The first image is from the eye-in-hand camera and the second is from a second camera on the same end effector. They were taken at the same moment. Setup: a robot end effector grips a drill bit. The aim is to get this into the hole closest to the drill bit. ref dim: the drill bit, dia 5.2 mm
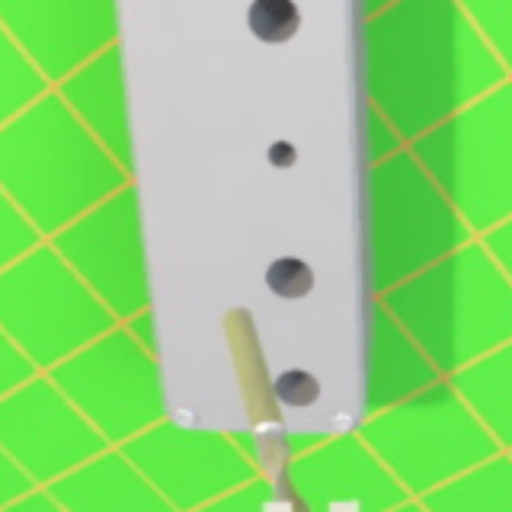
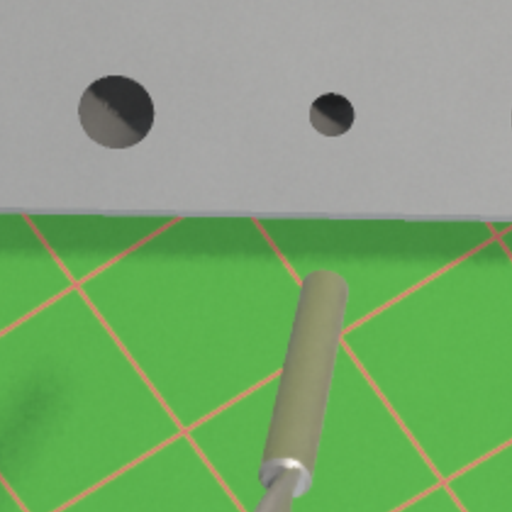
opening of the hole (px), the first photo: [282, 154]
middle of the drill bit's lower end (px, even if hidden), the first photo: [236, 318]
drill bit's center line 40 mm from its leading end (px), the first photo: [284, 484]
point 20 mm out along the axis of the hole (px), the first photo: [270, 196]
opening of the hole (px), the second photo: [331, 114]
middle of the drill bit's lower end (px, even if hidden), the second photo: [325, 285]
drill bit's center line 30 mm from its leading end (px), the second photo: [283, 484]
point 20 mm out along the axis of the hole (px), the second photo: [328, 156]
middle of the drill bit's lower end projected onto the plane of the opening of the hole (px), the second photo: [337, 115]
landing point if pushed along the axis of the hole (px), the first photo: [282, 151]
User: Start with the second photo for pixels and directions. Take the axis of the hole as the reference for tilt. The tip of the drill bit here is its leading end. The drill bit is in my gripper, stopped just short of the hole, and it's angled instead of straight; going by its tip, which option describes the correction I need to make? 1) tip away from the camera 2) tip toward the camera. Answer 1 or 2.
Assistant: 1
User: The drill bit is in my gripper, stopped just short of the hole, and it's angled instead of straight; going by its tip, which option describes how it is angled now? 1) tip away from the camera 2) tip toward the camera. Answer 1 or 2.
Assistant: 2
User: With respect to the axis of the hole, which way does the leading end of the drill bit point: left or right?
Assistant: right
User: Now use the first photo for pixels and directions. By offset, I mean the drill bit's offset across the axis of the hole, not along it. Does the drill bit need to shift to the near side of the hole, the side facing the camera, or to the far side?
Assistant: far
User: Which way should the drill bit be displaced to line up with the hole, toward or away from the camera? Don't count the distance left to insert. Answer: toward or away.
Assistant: away
